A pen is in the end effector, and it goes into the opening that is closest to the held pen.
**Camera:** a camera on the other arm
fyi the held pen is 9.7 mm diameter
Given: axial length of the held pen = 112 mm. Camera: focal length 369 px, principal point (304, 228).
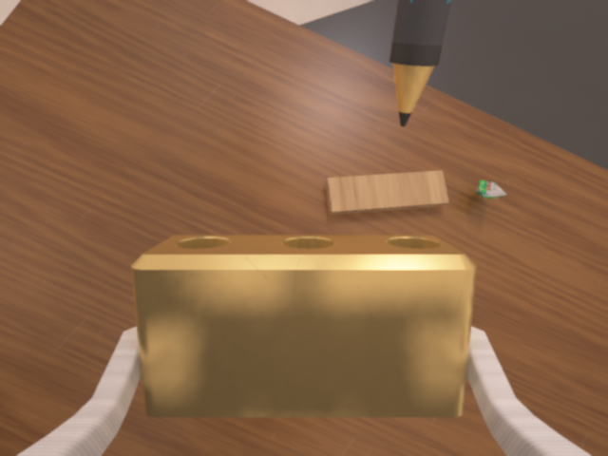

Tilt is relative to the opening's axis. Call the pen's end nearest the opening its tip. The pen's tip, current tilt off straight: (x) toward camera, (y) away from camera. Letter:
y
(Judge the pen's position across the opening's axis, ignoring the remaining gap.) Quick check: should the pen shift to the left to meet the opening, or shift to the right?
It should shift to the right.
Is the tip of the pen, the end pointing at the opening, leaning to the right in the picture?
No
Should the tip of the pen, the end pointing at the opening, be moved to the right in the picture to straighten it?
Yes
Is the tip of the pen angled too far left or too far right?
Too far left
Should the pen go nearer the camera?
No
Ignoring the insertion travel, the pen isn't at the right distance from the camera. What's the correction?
Move it farther from the camera.
